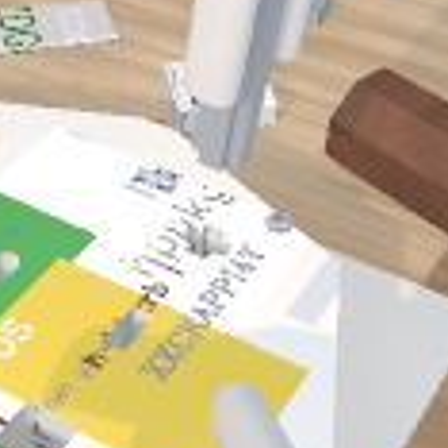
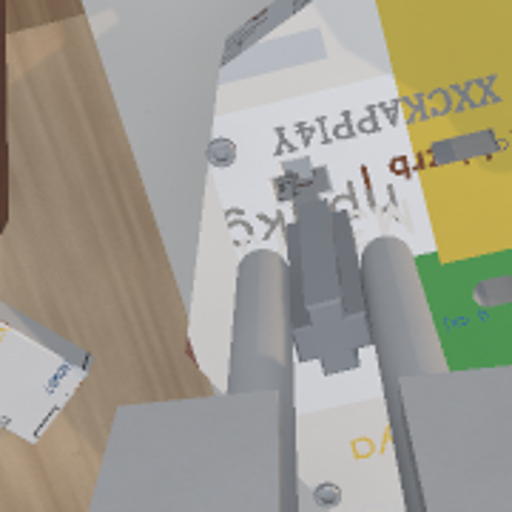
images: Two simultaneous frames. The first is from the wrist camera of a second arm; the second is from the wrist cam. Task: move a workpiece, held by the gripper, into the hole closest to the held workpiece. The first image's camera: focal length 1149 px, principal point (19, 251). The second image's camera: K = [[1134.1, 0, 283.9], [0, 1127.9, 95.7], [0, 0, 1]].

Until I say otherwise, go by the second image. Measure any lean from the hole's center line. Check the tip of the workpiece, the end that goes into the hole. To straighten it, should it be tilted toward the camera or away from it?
Toward the camera
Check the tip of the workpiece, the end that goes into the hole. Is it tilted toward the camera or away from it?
Away from it
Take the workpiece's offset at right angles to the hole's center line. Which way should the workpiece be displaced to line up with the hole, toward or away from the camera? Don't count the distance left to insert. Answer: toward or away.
away
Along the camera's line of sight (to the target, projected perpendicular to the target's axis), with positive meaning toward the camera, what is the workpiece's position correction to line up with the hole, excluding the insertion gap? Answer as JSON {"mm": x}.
{"mm": -4.3}
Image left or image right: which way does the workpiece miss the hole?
Image right
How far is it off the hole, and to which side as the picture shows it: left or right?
3.7 mm to the right
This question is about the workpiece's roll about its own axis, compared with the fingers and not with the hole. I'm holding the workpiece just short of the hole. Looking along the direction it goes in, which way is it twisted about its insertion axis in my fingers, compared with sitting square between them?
Counterclockwise
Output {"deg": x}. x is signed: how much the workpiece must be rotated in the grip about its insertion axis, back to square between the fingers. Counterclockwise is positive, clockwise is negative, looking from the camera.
{"deg": -9}
